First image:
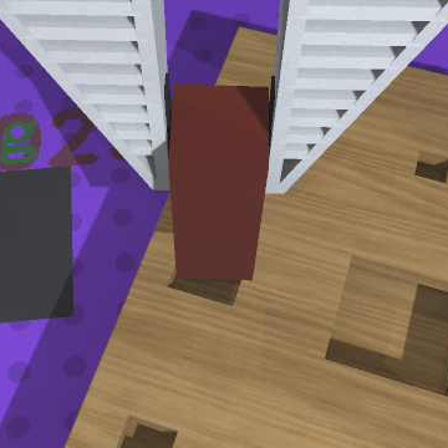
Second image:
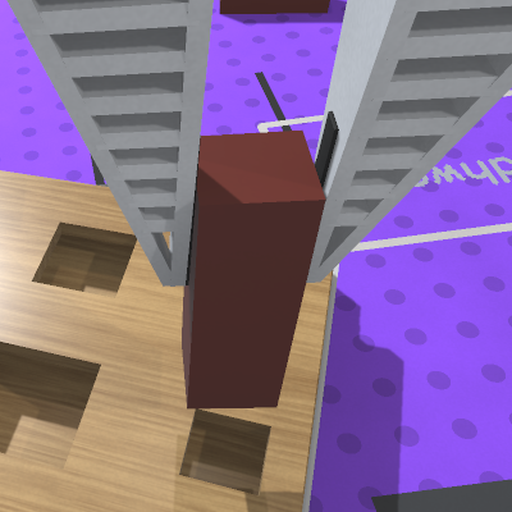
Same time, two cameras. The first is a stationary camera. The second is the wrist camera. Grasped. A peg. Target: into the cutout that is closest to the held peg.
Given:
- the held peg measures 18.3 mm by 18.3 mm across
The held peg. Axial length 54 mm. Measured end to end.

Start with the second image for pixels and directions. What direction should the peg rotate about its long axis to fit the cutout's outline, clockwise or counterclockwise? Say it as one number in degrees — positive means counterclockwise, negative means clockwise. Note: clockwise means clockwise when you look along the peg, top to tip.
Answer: -16.2

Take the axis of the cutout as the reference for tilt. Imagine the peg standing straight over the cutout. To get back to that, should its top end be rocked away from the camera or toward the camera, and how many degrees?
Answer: Toward the camera, 3.5 degrees.

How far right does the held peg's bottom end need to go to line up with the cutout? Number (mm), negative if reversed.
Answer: 3.0

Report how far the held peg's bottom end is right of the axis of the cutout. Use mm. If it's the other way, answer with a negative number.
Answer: -3.0

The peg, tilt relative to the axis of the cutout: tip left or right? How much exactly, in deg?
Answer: Right, 1.7°

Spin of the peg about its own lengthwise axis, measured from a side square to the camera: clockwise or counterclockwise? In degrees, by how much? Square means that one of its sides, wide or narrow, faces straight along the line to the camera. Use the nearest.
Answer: Counterclockwise, 11.9°

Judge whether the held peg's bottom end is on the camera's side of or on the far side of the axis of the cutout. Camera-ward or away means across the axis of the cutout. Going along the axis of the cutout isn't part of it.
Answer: Far side

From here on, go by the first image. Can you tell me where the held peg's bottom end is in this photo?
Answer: [215, 244]

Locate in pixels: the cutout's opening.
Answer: [210, 267]

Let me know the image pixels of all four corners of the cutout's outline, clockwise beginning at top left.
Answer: [189, 230], [252, 248], [232, 306], [167, 286]

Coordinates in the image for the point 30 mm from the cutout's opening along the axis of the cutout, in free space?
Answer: [210, 211]

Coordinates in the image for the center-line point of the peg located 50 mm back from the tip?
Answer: [219, 135]

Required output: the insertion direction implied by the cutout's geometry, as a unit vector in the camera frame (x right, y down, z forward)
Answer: [0.03, 0.52, 0.85]

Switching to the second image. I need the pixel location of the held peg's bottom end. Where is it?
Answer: [226, 373]

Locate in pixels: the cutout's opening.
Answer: [226, 450]

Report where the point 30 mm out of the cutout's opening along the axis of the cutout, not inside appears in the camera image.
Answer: [240, 382]

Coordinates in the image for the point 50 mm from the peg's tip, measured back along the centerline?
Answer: [251, 185]

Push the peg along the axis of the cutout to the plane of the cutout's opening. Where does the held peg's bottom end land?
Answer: [217, 427]

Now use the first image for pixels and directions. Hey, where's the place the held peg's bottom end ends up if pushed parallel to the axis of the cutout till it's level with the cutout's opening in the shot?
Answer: [215, 287]
